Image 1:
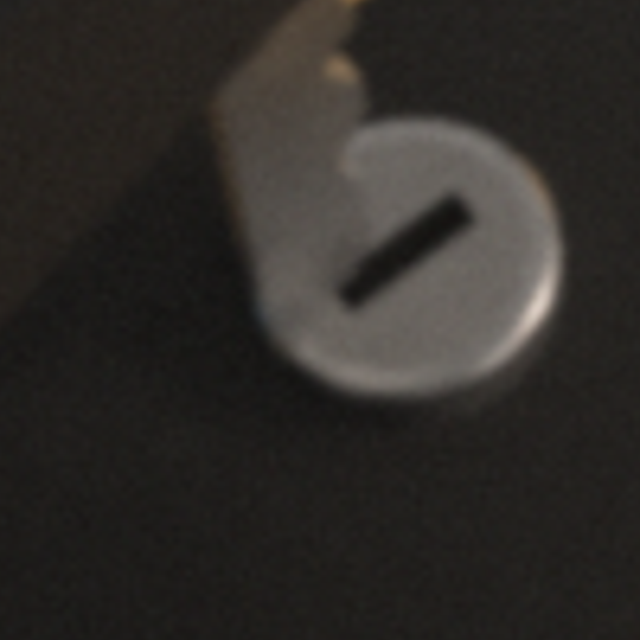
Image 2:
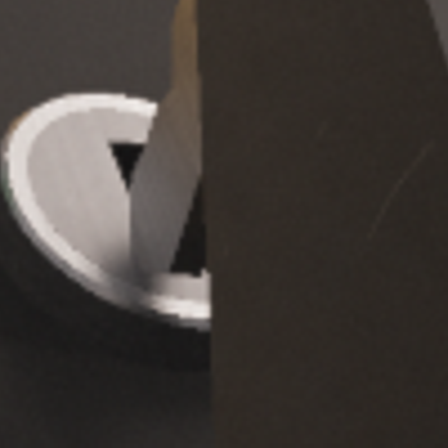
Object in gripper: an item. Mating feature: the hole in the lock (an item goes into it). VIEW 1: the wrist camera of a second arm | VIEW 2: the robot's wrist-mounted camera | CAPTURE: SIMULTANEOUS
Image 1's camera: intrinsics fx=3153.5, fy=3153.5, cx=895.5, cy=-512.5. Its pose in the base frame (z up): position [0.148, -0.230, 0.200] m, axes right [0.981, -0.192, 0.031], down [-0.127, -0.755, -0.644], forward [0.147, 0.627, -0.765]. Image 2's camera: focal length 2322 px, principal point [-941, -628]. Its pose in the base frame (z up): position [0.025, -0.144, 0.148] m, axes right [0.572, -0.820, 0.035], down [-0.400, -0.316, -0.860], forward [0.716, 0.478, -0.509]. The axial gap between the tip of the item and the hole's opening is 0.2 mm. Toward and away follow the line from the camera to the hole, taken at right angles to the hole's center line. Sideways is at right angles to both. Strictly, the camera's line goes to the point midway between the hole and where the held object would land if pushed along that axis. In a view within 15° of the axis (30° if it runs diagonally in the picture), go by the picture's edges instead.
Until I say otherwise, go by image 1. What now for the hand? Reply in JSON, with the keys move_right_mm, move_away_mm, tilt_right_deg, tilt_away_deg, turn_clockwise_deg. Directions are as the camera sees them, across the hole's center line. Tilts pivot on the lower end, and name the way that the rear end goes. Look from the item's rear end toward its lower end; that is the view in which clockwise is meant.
{"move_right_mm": 4.5, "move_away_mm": 0.5, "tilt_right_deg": -1, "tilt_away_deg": -3, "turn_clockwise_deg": -2}
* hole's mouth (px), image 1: [403, 251]
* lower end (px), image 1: [325, 277]
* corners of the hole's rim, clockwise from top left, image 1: [325, 283], [453, 189], [480, 219], [352, 315]
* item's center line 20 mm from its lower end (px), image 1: [287, 80]
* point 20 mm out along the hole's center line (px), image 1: [368, 71]
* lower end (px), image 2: [151, 255]
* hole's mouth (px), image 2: [151, 200]
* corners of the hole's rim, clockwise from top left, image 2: [106, 140], [148, 144], [198, 264], [154, 260]
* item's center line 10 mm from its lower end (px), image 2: [191, 130]
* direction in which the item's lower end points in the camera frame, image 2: [0.00, 0.88, 0.47]
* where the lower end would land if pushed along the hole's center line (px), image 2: [150, 258]
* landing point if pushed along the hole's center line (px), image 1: [325, 279]
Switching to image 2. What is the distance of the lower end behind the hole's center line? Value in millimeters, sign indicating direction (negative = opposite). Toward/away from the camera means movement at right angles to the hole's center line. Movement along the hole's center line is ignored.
-4.4
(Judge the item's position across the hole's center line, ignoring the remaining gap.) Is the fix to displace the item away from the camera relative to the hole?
Yes
